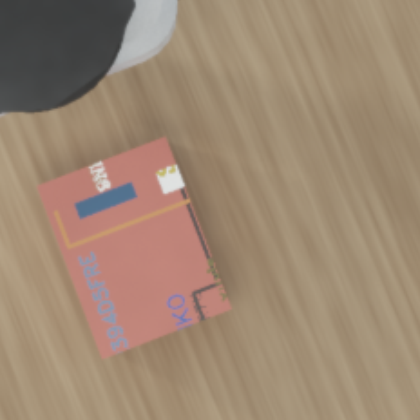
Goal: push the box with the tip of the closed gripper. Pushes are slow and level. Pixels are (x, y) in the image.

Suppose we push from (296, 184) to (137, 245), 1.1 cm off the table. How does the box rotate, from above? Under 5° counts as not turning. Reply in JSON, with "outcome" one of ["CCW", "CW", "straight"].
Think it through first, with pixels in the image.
In the image, it goes mostly left.
The center of mass is at (135, 246).
The push's line passes through the center of mass.
Pushing left, through the center of mass, slides it with almost no turn.
Answer: {"outcome": "straight"}
